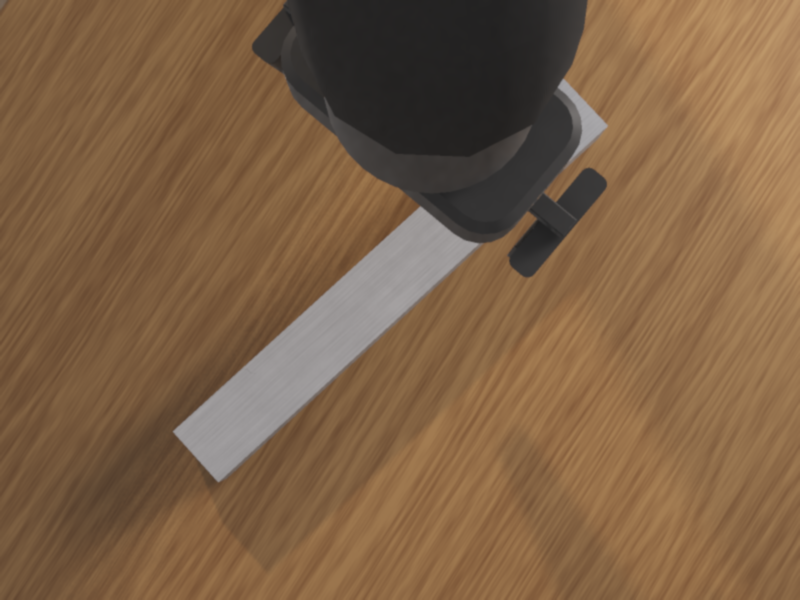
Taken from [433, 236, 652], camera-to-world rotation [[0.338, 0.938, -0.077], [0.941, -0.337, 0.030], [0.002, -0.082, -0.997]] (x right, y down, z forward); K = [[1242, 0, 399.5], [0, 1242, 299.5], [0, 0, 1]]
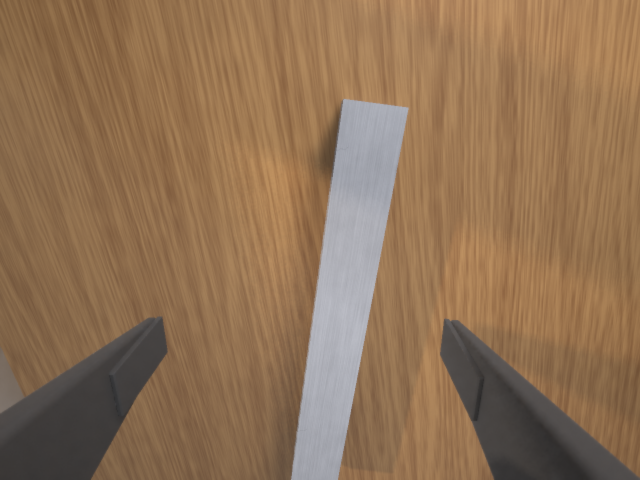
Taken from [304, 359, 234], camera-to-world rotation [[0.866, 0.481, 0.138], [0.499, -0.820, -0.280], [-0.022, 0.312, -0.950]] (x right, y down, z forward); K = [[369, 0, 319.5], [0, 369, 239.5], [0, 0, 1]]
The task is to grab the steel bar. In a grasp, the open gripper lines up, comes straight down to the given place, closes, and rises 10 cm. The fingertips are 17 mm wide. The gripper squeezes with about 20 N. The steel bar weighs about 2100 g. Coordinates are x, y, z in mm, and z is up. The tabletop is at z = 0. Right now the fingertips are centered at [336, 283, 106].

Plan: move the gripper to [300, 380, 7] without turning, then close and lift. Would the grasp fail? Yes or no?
Yes

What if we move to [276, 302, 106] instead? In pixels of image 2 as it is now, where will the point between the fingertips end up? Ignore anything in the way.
[181, 222]

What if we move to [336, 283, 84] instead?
[305, 308]

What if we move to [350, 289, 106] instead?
[338, 339]

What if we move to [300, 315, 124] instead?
[248, 240]

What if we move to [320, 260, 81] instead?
[252, 326]

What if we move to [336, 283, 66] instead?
[307, 290]

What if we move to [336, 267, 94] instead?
[286, 347]

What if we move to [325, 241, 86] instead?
[242, 368]
